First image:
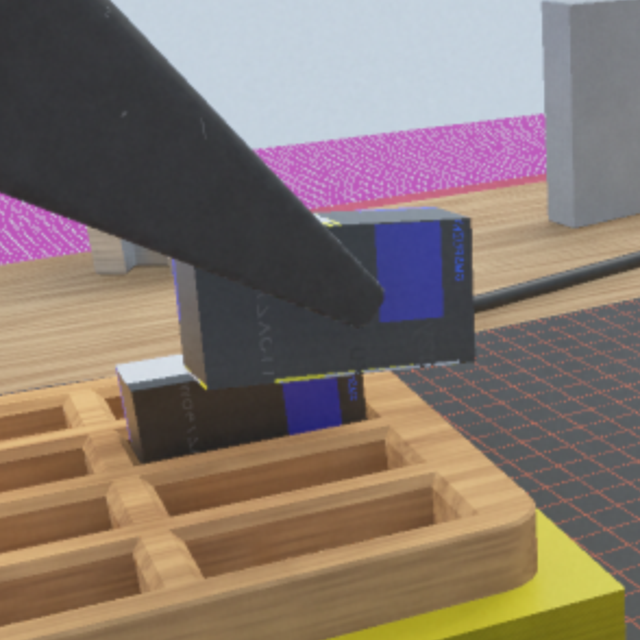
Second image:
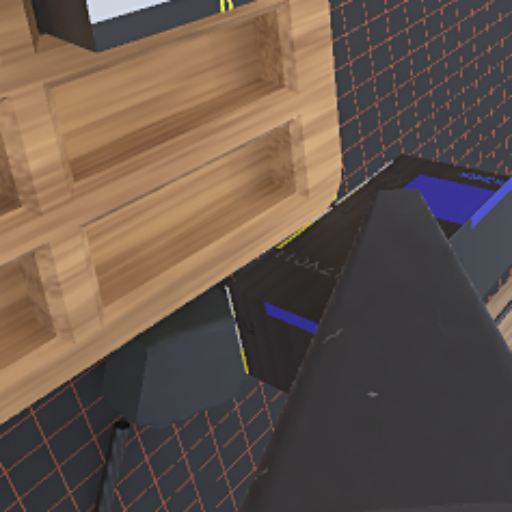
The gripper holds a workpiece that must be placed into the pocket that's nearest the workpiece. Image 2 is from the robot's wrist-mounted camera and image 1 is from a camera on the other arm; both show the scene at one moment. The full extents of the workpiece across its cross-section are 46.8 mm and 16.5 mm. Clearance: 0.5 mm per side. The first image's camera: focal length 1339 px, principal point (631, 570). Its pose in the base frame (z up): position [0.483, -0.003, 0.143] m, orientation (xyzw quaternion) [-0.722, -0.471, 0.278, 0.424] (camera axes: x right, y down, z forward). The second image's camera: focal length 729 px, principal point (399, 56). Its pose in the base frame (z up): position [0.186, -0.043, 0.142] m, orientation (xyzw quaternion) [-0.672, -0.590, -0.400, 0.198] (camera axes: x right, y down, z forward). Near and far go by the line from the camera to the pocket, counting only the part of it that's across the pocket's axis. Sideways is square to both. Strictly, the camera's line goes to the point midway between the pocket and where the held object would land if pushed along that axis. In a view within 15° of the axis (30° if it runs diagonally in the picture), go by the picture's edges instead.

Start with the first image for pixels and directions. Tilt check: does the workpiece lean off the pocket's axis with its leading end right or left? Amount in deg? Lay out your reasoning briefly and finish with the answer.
Leading end at (332, 365)
20 mm back along its center line: (324, 248)
If it were straight, that would be at (319, 251)
The difference has a component of 5.8 px right
At about 6.09 px/mm, that's 5.8 / 6.09 = 1.0 mm
Its rear end leans asin(1.0 / 20) = 3° that way, so its leading end points left
=> 3 degrees left
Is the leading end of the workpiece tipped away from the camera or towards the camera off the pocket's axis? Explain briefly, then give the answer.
Leading end at (332, 365)
20 mm back along its center line: (324, 248)
If it were straight, that would be at (319, 251)
The difference has a component of 3.7 px away from the camera
At about 1.61 px/mm, that's 3.7 / 1.61 = 2.3 mm
Its rear end leans asin(2.3 / 20) = 7° that way, so its leading end points towards the camera
=> towards
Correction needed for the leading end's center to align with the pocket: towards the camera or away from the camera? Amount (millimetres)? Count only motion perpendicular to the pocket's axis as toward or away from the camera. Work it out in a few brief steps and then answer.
The first image: leading end at (332, 365), pocket at (325, 521)
The second image: leading end at (332, 250), pocket at (211, 210)
Let g be the gap along the axis, d the offset away from the first image's camera, and s the offset to the right in the first image
s ≈ 4.4 mm
In the first image it looks 26.9 mm out along the axis: 0.9 g + 0.44 d = 26.9
In the second image it looks -3.8 mm across the axis (down is positive): -0.83 d - 0.56 s = -3.8
Solving: g = 29.1 mm, d = 1.6 mm
=> 1.6 mm towards
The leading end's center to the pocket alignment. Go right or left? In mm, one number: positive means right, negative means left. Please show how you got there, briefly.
Leading end at (332, 365), pocket at (325, 521)
Gap along the axis ≈ 29.2 mm
Pushed straight in, it lands at (349, 515)
Its miss has a component of 24.7 px right
Scale that way ≈ 5.56 px/mm
Offset = 24.7 / 5.56 = 4.4 mm
=> -4.4
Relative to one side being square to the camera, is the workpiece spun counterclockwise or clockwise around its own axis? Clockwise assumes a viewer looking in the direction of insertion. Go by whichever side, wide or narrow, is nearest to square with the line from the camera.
counterclockwise
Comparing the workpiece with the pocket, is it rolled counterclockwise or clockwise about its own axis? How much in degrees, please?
1 degree counterclockwise
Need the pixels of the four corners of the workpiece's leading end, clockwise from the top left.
(183, 369), (440, 343), (475, 362), (206, 390)
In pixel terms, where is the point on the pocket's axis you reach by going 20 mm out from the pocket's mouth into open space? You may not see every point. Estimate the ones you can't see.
(312, 420)
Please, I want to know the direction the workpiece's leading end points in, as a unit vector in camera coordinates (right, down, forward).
[-0.02, 0.93, 0.37]
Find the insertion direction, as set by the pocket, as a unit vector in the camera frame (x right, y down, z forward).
[0.00, 0.87, 0.48]
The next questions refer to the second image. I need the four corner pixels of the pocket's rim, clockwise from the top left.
(90, 231), (295, 126), (302, 195), (109, 312)
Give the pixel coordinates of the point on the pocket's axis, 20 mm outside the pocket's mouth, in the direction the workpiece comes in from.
(278, 247)
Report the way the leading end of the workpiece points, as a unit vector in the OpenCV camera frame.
[-0.81, -0.09, 0.58]
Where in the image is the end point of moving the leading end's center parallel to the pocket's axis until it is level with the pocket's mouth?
(229, 198)
